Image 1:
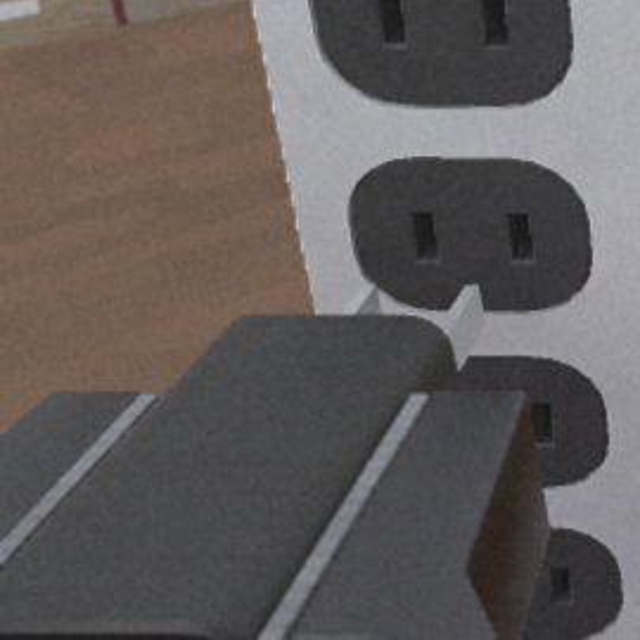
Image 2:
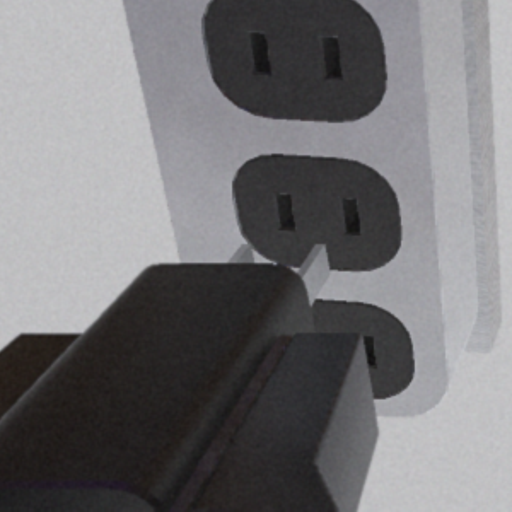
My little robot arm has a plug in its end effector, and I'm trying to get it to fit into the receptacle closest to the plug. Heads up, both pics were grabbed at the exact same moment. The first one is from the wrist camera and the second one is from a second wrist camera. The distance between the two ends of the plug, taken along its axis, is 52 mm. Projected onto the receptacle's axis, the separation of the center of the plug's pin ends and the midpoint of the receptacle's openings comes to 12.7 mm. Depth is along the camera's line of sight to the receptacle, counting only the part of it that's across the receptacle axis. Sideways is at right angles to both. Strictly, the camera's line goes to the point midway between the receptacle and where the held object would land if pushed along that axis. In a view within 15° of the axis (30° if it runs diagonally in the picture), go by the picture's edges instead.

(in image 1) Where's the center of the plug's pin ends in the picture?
x=426, y=303

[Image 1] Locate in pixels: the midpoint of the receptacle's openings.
x=471, y=238

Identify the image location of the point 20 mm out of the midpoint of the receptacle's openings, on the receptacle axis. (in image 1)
x=409, y=342

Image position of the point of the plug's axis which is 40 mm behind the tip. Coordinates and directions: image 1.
x=220, y=605

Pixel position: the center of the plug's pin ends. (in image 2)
x=287, y=257

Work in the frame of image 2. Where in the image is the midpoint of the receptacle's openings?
x=317, y=214

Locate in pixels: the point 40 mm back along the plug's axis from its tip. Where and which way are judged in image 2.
x=136, y=472

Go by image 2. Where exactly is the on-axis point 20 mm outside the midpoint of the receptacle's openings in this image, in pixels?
x=259, y=288

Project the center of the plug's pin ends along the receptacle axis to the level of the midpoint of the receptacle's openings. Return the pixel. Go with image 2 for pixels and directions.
x=322, y=213

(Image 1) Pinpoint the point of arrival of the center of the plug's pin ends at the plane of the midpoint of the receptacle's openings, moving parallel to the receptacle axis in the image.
x=465, y=241

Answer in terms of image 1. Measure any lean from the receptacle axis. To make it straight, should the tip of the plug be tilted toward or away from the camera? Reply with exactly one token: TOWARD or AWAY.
AWAY

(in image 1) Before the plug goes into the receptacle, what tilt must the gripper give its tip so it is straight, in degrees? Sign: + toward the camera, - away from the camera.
-2°

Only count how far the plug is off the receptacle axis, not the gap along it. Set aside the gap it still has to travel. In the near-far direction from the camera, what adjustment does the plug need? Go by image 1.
Move it nearer the camera.

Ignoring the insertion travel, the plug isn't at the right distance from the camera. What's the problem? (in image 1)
It's too far from the camera.

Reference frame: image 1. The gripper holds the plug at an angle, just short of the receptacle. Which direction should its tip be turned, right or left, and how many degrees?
Left, 2 degrees

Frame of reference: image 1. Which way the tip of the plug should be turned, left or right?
It should be turned to the left.
